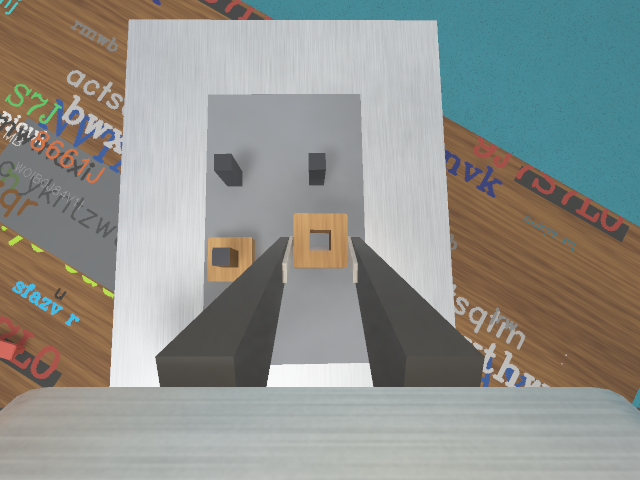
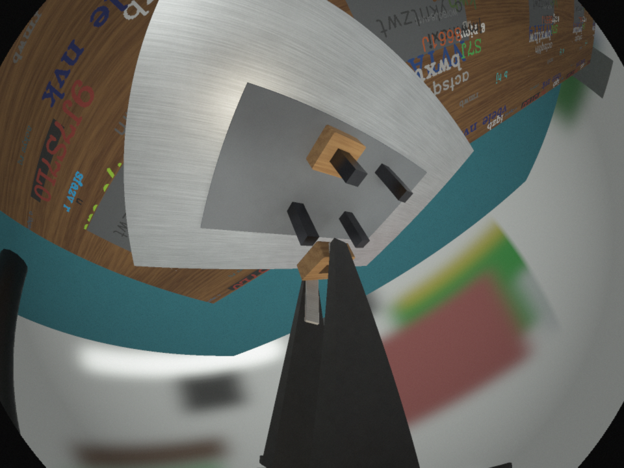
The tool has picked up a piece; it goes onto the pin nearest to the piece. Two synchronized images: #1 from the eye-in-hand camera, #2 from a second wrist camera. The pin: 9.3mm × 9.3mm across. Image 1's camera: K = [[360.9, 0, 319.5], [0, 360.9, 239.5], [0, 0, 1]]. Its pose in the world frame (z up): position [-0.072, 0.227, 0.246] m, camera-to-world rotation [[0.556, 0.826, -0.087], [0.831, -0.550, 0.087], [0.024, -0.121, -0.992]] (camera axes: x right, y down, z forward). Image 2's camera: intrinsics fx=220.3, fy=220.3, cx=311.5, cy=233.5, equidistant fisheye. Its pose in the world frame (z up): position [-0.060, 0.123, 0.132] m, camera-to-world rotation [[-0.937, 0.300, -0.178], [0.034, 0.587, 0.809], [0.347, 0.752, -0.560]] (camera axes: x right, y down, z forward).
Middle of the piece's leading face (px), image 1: x=319, y=242
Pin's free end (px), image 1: x=318, y=255
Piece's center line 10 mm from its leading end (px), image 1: x=320, y=240
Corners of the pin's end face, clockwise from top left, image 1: x=309, y=246, x=327, y=246, x=327, y=263, x=309, y=264
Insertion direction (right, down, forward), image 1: [-0.02, 0.12, 0.99]
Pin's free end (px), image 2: x=310, y=241
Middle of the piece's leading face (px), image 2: x=322, y=254
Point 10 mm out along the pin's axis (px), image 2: x=315, y=253
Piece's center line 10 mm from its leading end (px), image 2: x=328, y=267
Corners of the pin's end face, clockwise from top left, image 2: x=307, y=236, x=319, y=236, x=312, y=246, x=300, y=245
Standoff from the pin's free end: 10.0 mm
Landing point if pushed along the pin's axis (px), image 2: x=316, y=241
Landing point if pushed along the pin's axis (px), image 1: x=318, y=245

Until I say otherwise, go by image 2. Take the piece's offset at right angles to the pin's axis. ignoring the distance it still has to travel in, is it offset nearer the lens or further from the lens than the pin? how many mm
further from the lens, 3.8 mm

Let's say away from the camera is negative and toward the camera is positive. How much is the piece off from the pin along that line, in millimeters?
-3.8 mm

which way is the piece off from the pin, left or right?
right

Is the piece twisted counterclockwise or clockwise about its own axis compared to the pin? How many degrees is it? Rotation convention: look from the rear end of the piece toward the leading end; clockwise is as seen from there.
Clockwise, 0.9 deg

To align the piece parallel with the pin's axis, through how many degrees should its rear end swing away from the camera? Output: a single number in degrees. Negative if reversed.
-1.6
